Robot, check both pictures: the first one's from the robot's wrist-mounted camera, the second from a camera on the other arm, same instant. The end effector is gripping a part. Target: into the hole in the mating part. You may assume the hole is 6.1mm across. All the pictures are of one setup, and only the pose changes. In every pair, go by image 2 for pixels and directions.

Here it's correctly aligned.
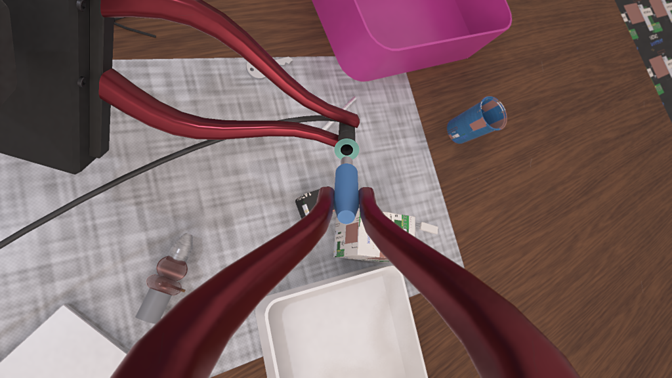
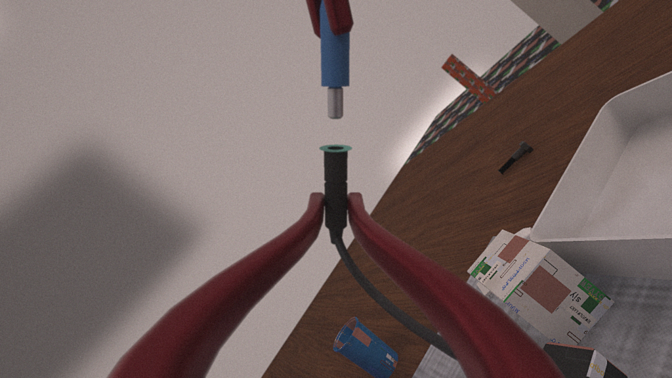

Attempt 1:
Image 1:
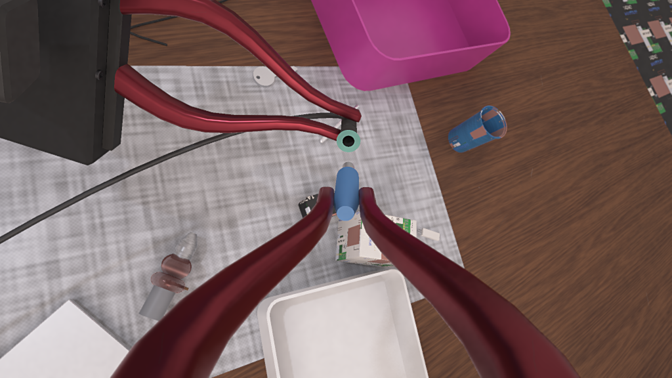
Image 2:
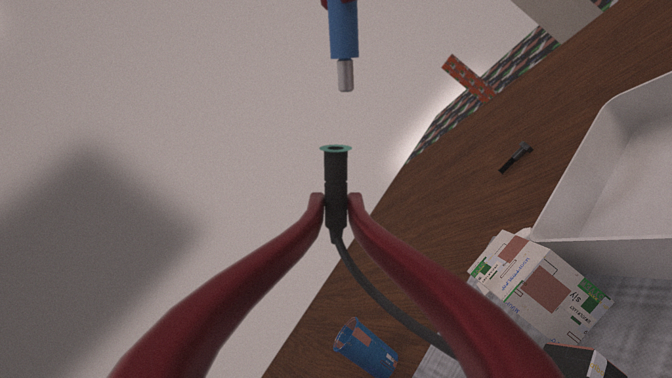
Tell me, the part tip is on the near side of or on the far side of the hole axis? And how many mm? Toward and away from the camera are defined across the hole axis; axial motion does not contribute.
1.8 mm to the far side
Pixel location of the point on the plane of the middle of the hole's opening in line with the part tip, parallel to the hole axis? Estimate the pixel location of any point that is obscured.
(346, 147)
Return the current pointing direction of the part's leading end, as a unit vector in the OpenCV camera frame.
[0.06, 0.93, 0.36]

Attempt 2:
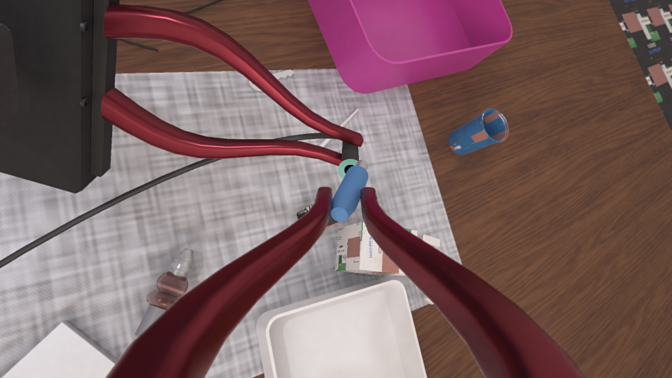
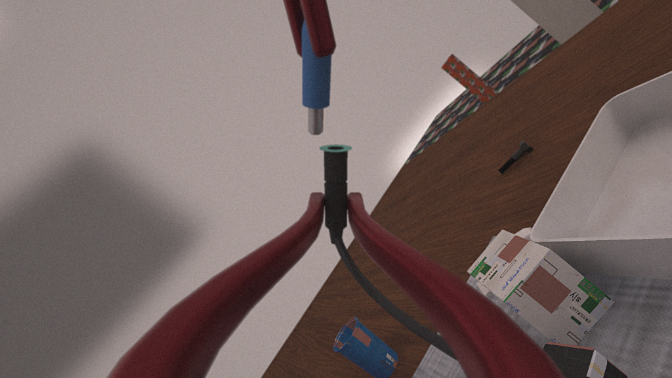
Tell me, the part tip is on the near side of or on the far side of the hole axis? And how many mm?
3.1 mm to the far side
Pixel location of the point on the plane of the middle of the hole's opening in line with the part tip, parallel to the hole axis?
(315, 146)
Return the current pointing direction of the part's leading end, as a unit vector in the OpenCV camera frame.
[-0.05, 0.84, 0.54]

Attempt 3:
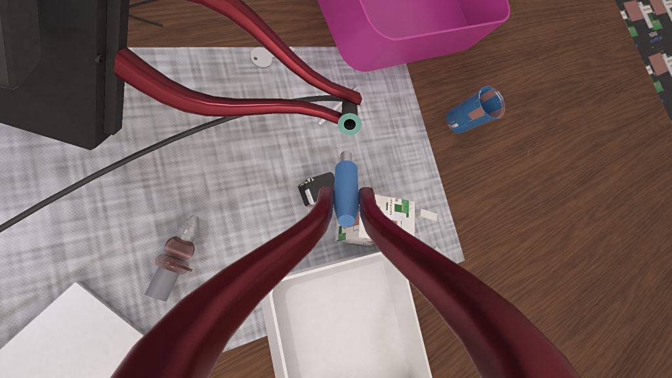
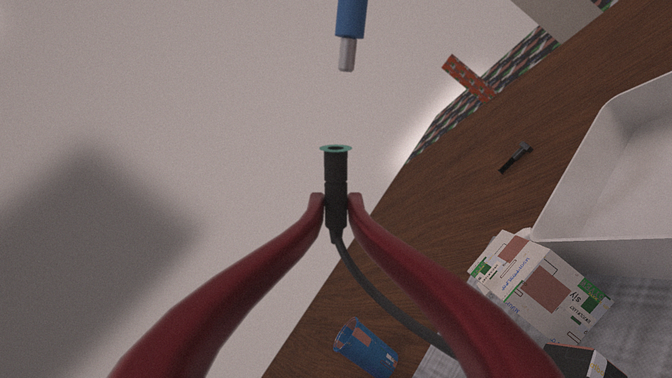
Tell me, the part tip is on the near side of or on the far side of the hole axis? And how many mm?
0.3 mm to the near side
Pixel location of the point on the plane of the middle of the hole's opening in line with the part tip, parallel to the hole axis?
(345, 148)
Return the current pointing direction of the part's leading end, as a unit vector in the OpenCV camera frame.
[-0.10, 0.96, 0.28]

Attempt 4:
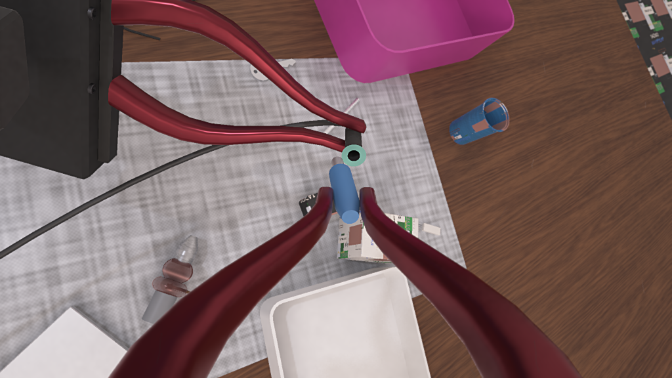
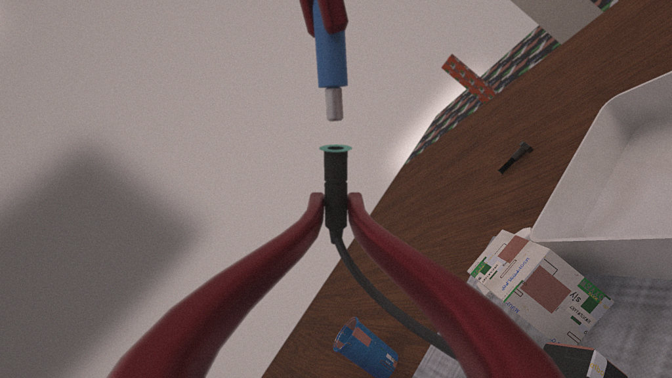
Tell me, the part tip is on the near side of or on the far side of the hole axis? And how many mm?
8.5 mm to the near side
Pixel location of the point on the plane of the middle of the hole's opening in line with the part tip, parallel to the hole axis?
(335, 153)
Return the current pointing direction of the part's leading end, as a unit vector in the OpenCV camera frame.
[0.06, 0.98, 0.20]

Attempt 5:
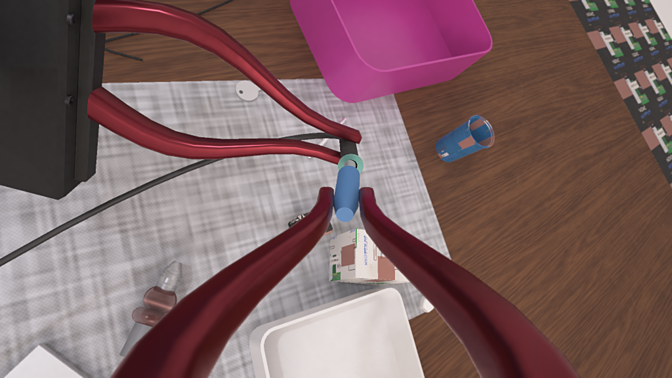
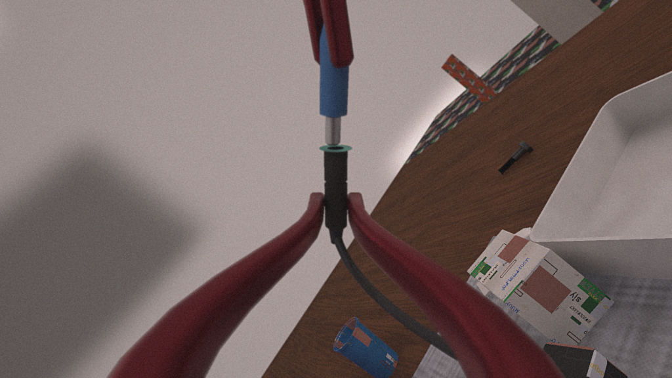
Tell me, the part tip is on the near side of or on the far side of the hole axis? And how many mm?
1.0 mm to the near side
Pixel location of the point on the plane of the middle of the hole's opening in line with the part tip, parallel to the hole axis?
(332, 148)
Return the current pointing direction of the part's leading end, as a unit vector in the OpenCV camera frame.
[-0.03, 0.91, 0.42]
